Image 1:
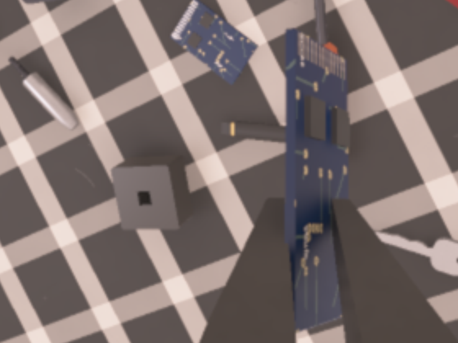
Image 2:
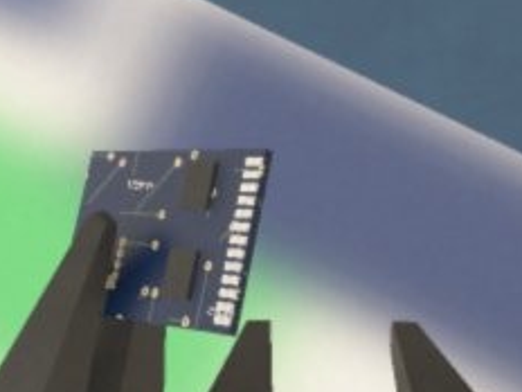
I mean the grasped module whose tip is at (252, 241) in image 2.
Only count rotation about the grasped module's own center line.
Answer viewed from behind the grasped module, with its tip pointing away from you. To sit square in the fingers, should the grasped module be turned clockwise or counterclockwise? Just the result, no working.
clockwise
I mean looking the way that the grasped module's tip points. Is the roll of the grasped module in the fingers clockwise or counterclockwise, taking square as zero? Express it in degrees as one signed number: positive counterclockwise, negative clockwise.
23
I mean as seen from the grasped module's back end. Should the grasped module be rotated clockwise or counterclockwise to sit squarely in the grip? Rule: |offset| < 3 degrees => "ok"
clockwise
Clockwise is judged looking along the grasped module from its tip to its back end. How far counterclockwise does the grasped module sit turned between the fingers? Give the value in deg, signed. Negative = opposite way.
-23
